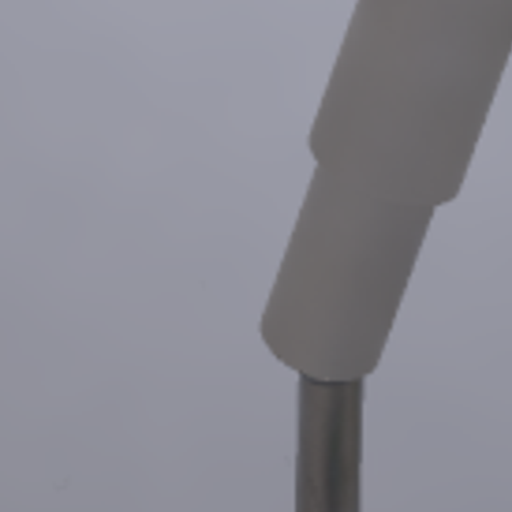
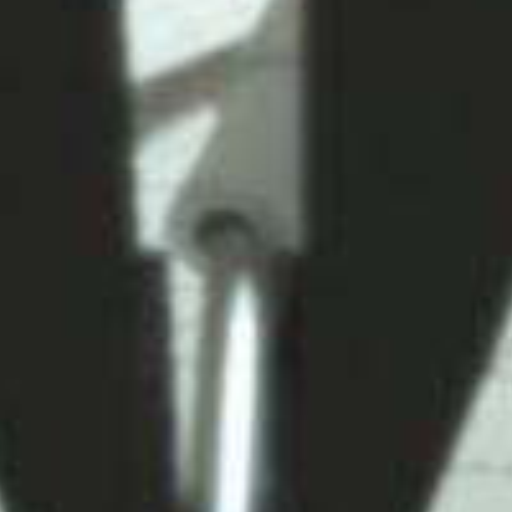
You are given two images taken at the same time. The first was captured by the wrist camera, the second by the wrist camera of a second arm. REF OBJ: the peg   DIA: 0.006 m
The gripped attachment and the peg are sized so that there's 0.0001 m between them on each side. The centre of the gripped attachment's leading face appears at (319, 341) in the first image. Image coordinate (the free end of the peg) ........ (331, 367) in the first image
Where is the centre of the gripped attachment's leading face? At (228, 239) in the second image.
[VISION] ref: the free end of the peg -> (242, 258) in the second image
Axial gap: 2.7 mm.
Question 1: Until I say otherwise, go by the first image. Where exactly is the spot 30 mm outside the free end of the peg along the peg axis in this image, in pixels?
(340, 48)
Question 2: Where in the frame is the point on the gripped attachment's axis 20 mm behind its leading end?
(392, 141)
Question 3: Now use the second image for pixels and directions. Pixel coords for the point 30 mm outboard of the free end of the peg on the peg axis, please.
(252, 92)
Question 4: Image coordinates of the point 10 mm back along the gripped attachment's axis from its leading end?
(264, 170)
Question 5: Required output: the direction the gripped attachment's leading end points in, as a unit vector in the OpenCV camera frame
[-0.28, 0.60, -0.75]
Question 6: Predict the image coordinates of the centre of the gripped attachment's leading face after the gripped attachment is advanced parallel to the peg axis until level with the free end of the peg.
(227, 256)
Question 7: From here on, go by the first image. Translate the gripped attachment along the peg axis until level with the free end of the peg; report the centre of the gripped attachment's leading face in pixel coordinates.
(318, 370)
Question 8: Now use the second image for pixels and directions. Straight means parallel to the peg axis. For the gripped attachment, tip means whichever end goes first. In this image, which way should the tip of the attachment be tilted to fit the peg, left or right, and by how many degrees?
Right, 16 degrees
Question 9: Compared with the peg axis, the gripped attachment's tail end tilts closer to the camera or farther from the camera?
Closer
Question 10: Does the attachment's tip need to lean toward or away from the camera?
It needs to lean toward the camera.
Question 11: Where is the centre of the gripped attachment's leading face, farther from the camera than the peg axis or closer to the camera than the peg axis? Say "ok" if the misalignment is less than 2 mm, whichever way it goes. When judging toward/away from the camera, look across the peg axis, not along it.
ok
